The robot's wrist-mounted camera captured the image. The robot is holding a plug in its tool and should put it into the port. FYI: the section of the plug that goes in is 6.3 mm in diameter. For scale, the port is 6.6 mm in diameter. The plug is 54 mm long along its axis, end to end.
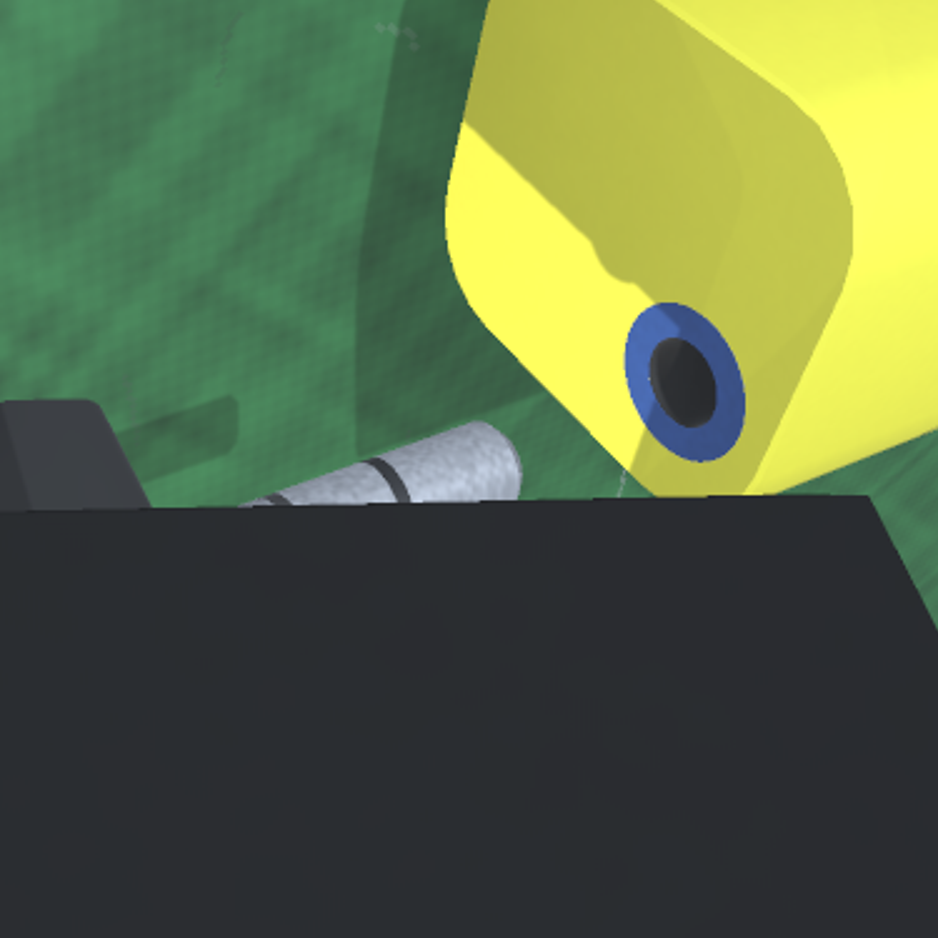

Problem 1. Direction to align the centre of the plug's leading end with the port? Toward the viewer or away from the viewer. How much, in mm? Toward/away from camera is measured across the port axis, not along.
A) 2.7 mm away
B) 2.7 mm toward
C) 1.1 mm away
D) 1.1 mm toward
D

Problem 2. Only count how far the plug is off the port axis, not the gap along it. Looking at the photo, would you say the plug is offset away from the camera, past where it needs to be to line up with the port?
Yes

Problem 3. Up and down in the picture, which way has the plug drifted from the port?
Down

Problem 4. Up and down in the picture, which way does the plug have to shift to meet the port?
Up

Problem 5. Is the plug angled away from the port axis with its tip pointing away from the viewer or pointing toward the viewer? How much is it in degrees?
0 deg

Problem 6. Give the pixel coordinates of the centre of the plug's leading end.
(501, 461)

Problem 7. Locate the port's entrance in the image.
(682, 382)

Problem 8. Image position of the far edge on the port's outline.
(653, 393)

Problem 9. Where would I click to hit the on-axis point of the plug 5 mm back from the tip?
(438, 484)

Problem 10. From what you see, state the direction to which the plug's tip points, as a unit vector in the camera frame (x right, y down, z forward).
[0.91, -0.32, 0.28]

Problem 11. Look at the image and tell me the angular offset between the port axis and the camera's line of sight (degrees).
52

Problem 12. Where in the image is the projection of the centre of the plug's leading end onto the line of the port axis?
(505, 447)

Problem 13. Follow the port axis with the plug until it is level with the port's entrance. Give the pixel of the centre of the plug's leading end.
(677, 396)
